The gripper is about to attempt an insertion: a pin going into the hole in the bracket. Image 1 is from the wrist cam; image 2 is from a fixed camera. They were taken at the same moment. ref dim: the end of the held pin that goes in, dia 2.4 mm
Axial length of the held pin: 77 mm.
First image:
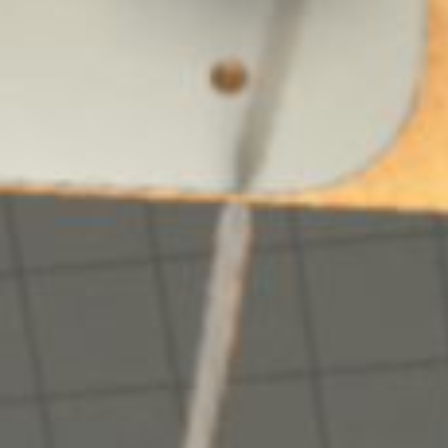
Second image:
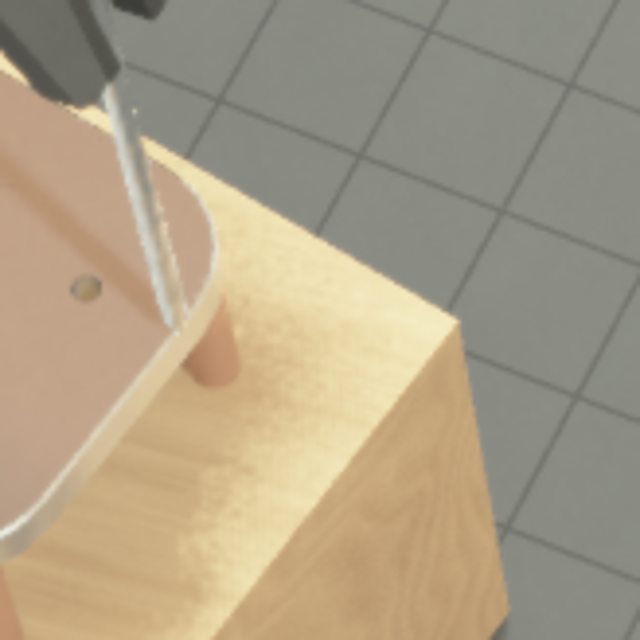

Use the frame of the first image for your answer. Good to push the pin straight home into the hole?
No. Move the pin 2 mm left and 10 mm closer to the camera. Then push it straight in.
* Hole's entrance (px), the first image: [229, 77]
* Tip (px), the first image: [238, 198]
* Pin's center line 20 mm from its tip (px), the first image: [221, 313]
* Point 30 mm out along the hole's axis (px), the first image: [210, 232]
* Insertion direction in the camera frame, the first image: [0.12, -0.30, 0.95]
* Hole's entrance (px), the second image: [86, 288]
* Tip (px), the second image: [179, 331]
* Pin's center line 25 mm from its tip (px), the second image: [148, 211]
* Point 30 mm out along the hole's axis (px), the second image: [43, 133]
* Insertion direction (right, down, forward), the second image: [0.00, 0.44, 0.90]
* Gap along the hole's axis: 0 mm
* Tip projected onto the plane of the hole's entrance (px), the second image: [179, 332]
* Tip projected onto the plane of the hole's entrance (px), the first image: [239, 198]
